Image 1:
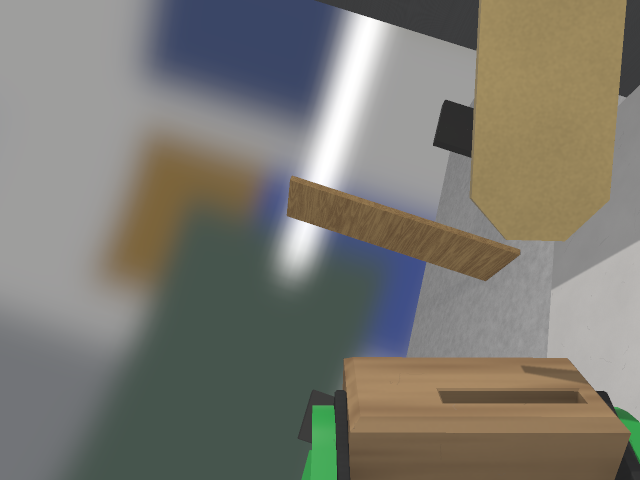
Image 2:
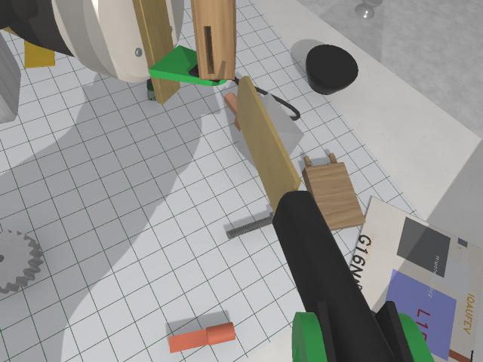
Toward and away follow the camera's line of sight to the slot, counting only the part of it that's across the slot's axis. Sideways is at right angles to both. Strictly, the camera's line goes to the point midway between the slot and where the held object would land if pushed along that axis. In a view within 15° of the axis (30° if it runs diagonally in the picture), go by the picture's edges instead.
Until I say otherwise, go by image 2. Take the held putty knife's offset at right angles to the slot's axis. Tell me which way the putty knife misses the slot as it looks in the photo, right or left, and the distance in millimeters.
Right, 16.5 millimeters

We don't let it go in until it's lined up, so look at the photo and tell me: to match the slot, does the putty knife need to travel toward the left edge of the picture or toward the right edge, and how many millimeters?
Toward the left edge, 16.5 mm

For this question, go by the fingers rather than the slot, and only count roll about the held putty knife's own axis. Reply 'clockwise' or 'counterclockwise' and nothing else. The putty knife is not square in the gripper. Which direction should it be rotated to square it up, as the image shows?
counterclockwise

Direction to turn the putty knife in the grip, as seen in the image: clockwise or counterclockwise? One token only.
counterclockwise

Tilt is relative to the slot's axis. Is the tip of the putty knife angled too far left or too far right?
Too far left

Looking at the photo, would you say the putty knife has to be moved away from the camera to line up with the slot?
No

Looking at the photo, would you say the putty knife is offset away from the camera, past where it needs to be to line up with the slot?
Yes

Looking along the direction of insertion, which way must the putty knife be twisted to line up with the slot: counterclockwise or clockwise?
counterclockwise
